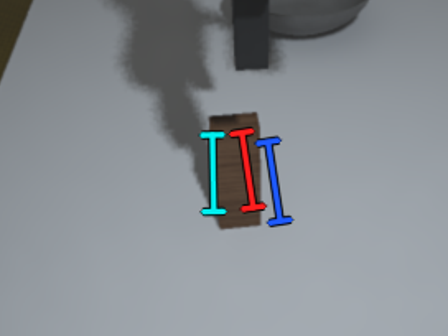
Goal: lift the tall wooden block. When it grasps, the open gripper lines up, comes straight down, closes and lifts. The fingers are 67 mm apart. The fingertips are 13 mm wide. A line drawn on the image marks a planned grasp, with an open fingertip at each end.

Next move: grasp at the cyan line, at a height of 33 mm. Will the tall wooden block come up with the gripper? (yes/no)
yes
